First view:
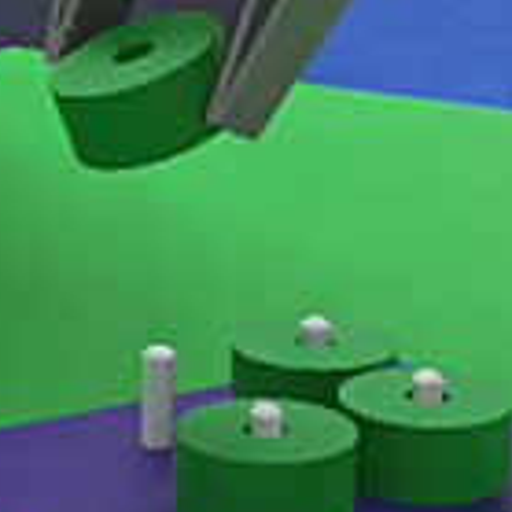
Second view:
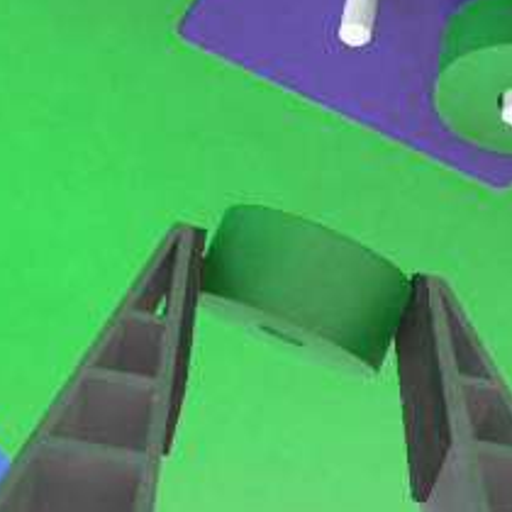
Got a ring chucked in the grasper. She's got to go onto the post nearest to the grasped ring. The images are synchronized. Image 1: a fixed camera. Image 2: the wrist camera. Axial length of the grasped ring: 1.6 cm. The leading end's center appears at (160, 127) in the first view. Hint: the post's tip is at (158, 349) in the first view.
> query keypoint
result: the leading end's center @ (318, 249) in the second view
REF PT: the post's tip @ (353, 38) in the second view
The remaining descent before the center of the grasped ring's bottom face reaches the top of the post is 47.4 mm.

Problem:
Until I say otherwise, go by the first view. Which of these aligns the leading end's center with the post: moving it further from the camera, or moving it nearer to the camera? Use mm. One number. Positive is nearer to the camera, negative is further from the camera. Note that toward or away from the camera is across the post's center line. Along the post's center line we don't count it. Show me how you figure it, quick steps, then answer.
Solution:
The first view: leading end at (160, 127), post at (158, 349)
The second view: leading end at (318, 249), post at (353, 38)
Let g be the gap along the axis, d the offset away from the first view's camera, and s the offset to the right in the first view
s ≈ -0.7 mm
In the first view it looks 43.7 mm out along the axis: 0.95 g + 0.32 d = 43.7
In the second view it looks 37.3 mm out along the axis: 0.74 g - 0.54 d - 0.4 s = 37.3
Solving: g = 47.3 mm, d = -3.8 mm
Final answer: -3.8

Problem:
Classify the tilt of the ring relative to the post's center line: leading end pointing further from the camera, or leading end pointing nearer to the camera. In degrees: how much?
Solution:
further, 9°

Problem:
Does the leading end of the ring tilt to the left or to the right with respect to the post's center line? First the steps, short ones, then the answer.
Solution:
Leading end at (160, 127)
10 mm back along its center line: (143, 82)
If it were straight, that would be at (161, 77)
The difference has a component of 17.6 px to the left
At about 5.12 px/mm, that's 17.6 / 5.12 = 3.4 mm
Its rear end leans asin(3.4 / 10) = 20° that way, so its leading end points to the right
Final answer: right
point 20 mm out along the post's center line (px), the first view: (160, 254)
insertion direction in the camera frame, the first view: [-0.04, 0.96, 0.27]
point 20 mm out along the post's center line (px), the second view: (337, 116)
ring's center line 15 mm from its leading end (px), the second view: (284, 328)
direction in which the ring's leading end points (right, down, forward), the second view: [0.39, -0.88, 0.27]
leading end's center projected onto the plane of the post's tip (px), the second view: (359, 51)
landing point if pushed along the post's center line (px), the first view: (155, 354)
